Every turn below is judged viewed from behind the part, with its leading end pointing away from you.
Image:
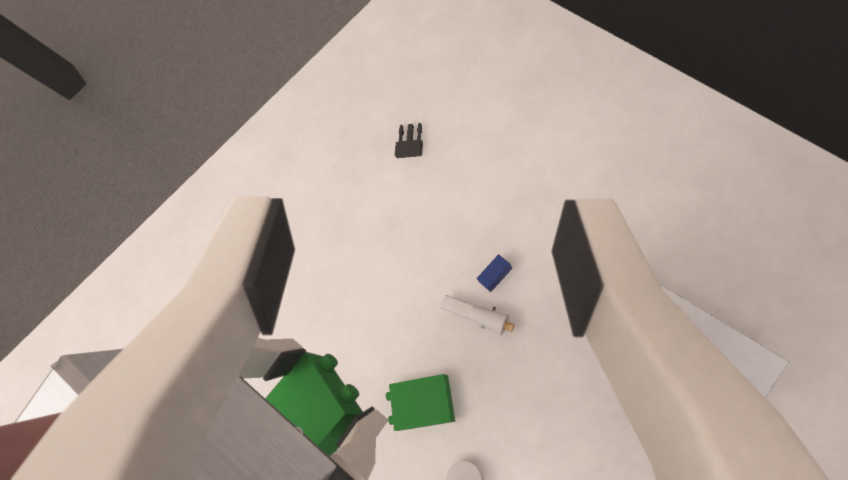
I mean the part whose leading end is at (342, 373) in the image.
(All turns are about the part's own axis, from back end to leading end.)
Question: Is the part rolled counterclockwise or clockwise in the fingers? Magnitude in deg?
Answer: 24° counterclockwise
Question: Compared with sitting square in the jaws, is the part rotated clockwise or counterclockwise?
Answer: counterclockwise
